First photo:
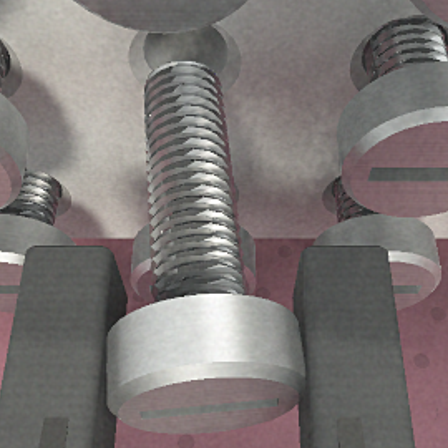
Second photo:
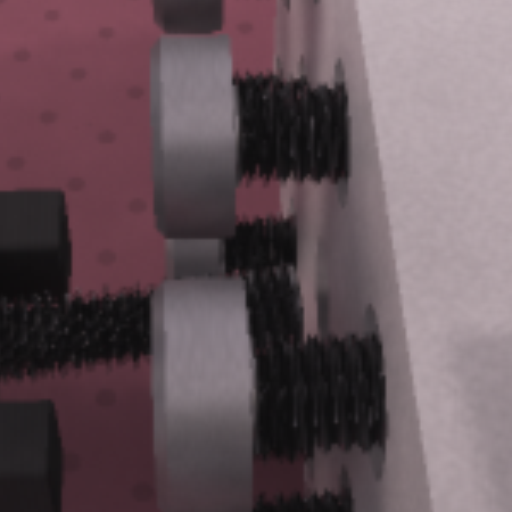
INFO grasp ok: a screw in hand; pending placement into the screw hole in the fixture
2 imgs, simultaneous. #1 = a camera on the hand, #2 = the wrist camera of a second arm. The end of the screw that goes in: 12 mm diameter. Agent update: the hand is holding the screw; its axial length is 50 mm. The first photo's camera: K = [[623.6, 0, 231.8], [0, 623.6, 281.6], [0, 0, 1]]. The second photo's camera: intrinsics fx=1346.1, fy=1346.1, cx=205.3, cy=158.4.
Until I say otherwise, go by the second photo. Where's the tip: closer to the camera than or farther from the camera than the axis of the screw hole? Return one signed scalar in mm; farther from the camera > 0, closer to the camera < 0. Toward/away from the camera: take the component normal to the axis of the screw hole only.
1.9

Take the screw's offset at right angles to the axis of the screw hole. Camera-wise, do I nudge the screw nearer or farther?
nearer

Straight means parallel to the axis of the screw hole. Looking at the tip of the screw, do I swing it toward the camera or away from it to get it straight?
Toward

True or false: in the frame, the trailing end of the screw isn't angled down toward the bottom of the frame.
False

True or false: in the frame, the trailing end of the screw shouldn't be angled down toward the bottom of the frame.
True

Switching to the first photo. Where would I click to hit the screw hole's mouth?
[185, 62]

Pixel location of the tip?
[182, 88]

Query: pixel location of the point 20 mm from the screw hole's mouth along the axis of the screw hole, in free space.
[179, 168]

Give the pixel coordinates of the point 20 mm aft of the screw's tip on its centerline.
[191, 196]

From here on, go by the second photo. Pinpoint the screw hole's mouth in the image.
[322, 300]

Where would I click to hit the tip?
[297, 306]

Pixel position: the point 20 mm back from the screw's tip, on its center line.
[147, 323]

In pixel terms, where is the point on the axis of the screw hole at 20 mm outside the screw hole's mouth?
[170, 304]

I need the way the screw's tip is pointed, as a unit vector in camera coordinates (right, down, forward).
[0.99, -0.11, 0.08]

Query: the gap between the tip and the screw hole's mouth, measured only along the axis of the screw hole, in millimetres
3.2

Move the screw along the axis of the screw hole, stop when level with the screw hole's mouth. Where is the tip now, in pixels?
[321, 305]

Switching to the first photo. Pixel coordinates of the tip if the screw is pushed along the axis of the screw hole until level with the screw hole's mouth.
[183, 72]
